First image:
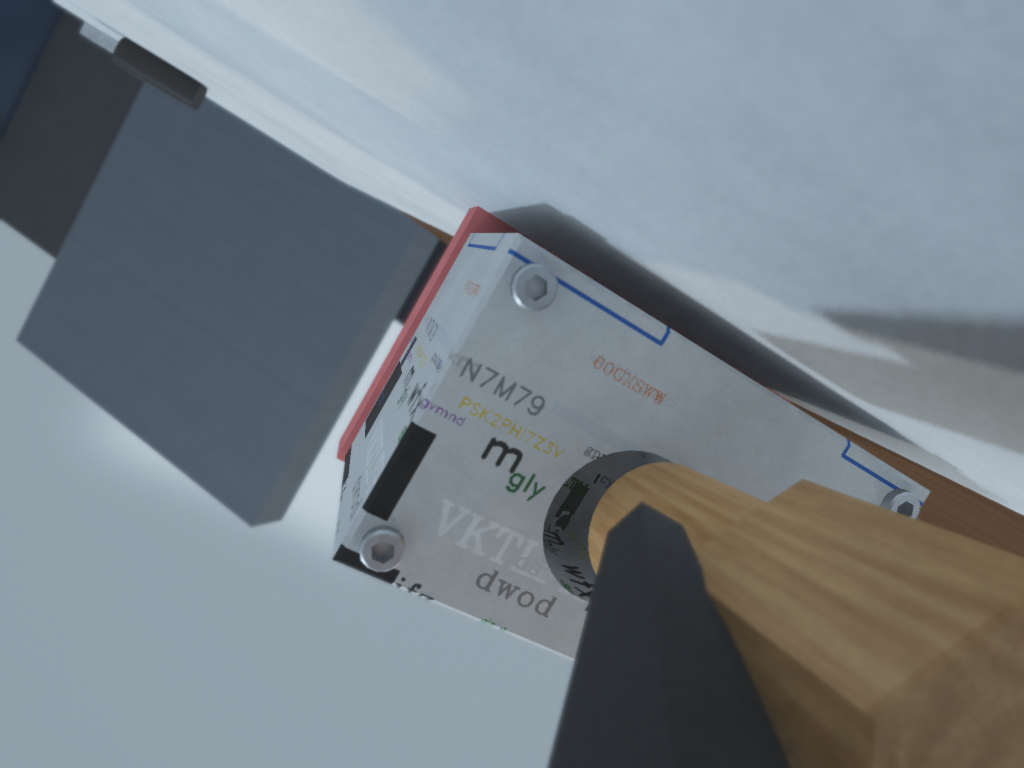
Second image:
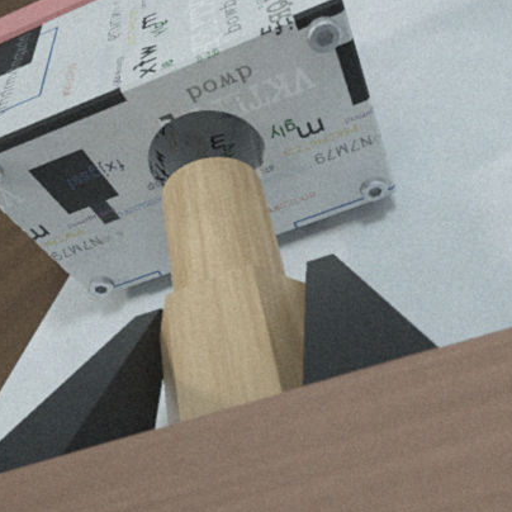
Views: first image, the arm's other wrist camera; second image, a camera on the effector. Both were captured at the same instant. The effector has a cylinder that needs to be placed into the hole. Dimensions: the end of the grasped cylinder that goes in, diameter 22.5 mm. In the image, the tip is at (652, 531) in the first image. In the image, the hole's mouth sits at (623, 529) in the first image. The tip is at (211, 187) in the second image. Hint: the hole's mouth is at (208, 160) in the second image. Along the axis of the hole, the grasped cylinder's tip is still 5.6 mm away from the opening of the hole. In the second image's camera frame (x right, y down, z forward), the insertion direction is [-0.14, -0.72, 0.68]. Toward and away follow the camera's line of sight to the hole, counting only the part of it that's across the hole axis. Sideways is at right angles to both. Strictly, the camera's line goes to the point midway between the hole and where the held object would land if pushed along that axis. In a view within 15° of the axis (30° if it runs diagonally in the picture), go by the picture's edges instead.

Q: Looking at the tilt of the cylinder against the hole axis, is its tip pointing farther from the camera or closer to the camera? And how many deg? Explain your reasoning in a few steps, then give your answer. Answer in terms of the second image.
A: Tip at (211, 187)
30 mm back along its center line: (233, 298)
If it were straight, that would be at (220, 291)
The difference has a component of 9.8 px farther from the camera
At about 3.2 px/mm, that's 9.8 / 3.2 = 3.1 mm
Its tail end leans asin(3.1 / 30) = 6° that way, so its tip points closer to the camera
Answer: 6° closer
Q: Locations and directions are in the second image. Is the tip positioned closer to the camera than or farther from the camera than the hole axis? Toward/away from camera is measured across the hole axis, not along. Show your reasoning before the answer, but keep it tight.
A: The second image: tip at (211, 187), hole at (208, 160)
The first image: tip at (652, 531), hole at (623, 529)
Let g be the gap along the axis, d the offset away from the second image's camera, and s the offset to the right in the second image
s ≈ 0.1 mm
In the second image it looks 6.1 mm out along the axis: 0.62 g + 0.78 d = 6.1
In the first image it looks 3.3 mm across the axis (right is positive): 1.0 d + 0.01 s = 3.3
Solving: g = 5.7 mm, d = 3.3 mm
Answer: farther
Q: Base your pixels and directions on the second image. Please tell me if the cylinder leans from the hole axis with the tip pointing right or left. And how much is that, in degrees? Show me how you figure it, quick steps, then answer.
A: Tip at (211, 187)
30 mm back along its center line: (233, 298)
If it were straight, that would be at (220, 291)
The difference has a component of 12.2 px right
At about 5.2 px/mm, that's 12.2 / 5.2 = 2.3 mm
Its tail end leans asin(2.3 / 30) = 4° that way, so its tip points left
Answer: 4° left
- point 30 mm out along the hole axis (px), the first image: (715, 639)
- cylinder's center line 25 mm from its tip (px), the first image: (745, 597)
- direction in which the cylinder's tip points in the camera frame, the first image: [-0.23, -0.09, 0.97]
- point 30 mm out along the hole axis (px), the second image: (216, 257)
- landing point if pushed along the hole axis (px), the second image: (209, 171)
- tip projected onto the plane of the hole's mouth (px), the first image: (638, 516)
